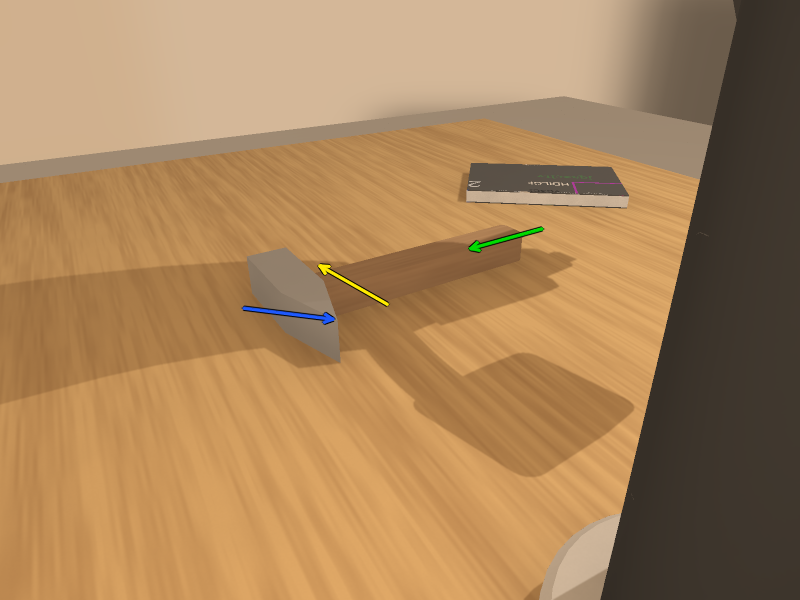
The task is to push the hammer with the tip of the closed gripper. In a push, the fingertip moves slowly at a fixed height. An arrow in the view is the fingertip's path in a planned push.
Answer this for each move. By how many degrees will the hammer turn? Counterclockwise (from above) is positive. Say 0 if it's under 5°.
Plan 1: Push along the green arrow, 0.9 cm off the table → 0
